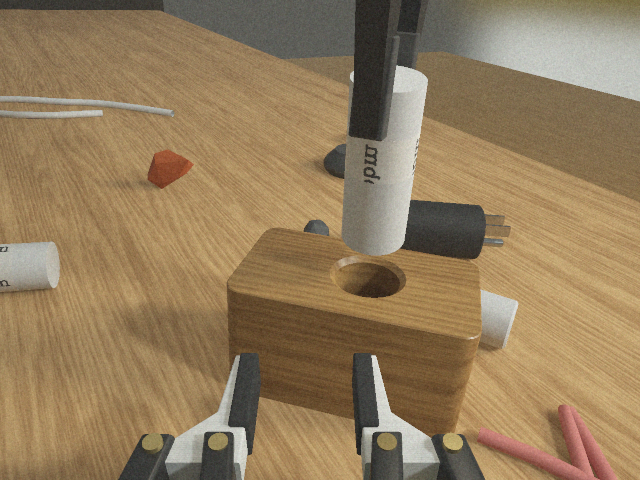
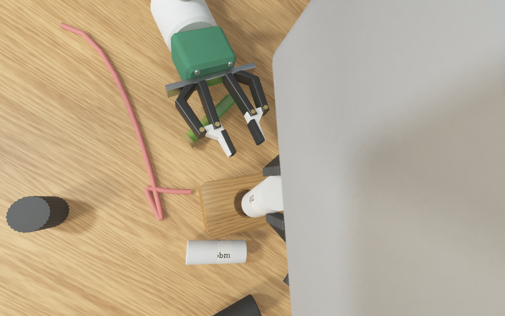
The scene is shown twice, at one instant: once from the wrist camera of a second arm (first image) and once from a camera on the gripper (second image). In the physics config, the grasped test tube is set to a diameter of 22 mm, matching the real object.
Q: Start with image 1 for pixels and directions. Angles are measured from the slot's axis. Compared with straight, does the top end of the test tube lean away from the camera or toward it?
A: toward
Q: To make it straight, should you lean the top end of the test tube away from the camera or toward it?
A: away
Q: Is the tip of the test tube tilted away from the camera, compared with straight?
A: Yes
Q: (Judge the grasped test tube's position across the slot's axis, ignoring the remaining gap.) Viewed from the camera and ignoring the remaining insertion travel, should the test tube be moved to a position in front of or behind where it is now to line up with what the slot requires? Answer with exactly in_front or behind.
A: in_front
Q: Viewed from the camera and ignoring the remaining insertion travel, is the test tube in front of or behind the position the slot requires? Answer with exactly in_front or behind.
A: behind
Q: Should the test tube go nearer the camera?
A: Yes
